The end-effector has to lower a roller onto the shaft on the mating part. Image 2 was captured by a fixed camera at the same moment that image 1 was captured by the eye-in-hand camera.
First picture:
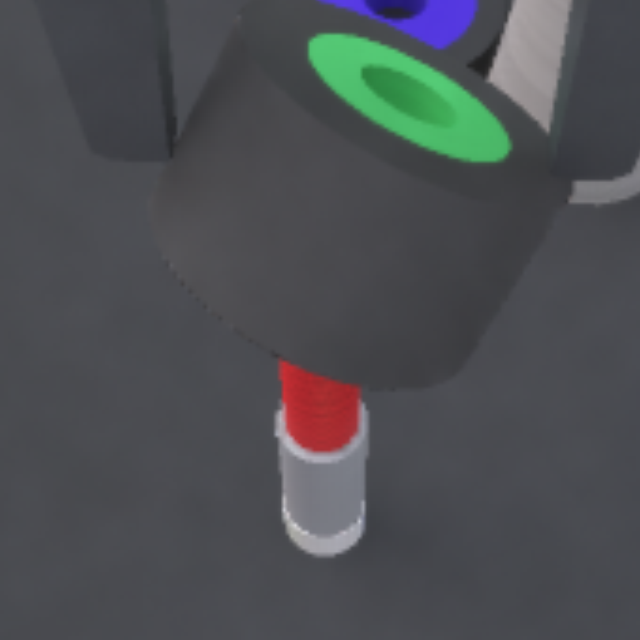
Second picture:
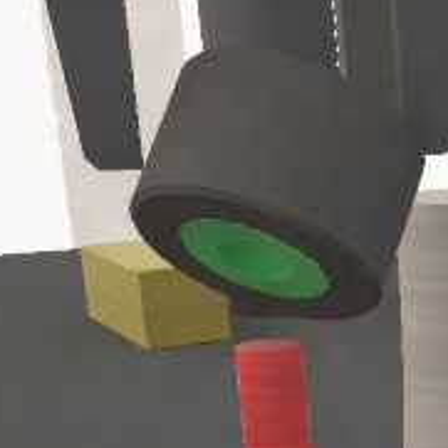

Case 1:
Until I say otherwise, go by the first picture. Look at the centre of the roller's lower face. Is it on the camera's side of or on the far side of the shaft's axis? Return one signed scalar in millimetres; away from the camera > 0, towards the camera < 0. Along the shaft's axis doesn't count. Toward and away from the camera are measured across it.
-1.4
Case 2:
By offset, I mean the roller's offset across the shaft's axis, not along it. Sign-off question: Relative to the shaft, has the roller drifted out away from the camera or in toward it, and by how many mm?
In toward the camera, 1.4 mm
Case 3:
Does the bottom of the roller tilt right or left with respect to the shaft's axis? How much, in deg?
27 deg left
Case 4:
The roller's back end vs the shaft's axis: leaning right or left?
right
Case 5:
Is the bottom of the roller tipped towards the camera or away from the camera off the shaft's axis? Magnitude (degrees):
29 deg towards
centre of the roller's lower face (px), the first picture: (309, 276)
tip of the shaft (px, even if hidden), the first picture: (319, 318)
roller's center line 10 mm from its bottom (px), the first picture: (359, 186)
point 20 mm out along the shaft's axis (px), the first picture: (316, 208)
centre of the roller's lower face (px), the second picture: (254, 260)
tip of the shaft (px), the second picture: (267, 345)
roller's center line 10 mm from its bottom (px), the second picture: (279, 190)
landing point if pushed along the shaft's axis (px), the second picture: (263, 348)
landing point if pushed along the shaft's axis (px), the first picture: (311, 331)
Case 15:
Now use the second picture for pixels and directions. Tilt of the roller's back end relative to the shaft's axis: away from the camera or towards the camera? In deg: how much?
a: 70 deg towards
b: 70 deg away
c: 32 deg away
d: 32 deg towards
c
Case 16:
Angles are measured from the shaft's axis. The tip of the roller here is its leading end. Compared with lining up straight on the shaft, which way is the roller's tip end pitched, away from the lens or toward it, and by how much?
Toward the lens, 32°
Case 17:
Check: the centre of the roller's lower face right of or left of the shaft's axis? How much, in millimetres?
0.6 mm left
